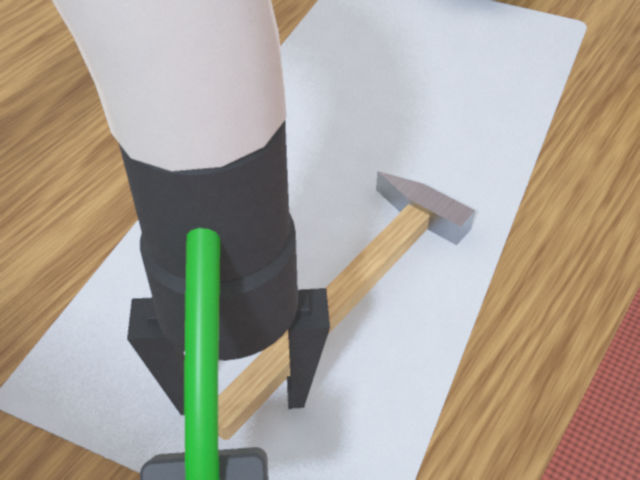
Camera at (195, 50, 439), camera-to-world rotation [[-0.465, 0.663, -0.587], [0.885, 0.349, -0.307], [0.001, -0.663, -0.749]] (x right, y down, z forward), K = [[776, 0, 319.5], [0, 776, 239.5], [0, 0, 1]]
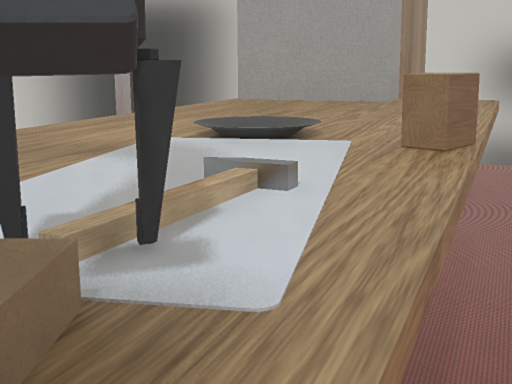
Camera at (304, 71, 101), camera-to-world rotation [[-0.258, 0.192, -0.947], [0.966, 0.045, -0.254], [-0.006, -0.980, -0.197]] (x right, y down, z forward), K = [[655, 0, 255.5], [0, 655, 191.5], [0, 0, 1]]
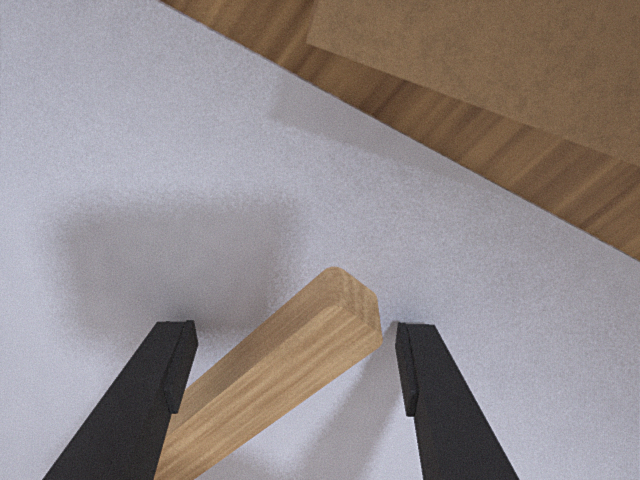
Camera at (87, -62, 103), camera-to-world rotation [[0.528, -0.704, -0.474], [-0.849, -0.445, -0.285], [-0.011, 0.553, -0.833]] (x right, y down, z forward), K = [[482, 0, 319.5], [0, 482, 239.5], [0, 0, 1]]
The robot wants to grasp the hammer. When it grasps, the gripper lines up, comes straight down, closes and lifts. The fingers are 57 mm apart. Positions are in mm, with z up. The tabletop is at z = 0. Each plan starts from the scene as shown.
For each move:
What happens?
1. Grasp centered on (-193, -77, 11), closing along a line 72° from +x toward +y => It's held firmly, and lifts cleanly.
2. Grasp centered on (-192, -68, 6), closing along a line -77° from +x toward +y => A finger hits the hammer on the way in.
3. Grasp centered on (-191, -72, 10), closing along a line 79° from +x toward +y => It's held firmly, and lifts cleanly.
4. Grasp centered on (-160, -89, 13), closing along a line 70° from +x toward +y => It's held firmly, and lifts cleanly.
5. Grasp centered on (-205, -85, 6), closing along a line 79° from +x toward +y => A finger hits the hammer on the way in.
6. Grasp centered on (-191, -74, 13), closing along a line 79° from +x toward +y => It's held firmly, and lifts cleanly.
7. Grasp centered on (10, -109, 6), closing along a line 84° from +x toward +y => It swings in the fingers, since they grip too far from its center of mass.
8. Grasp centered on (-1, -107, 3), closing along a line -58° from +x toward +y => It swings in the fingers, since they grip too far from its center of mass.
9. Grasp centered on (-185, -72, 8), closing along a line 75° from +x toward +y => It's held firmly, and lifts cleanly.
